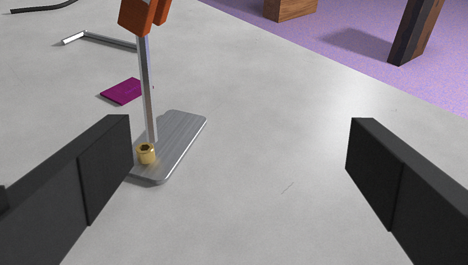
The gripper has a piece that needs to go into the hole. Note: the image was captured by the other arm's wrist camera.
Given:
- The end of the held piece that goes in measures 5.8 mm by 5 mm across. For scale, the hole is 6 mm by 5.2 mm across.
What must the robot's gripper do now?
Tilt the piece's rear end 3° to the left and 18° nearer to the camera, pivoting on its tip. Move the piece 5 mm to the left and 5 mm further from the camera. Then slide it straight in.
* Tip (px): [152, 141]
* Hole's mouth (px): [144, 147]
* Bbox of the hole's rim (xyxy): [139, 144, 149, 150]
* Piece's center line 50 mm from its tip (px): [142, 46]
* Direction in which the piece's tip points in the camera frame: [0.01, 0.94, 0.34]
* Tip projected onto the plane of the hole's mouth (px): [154, 151]
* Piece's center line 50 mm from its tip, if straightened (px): [139, 56]
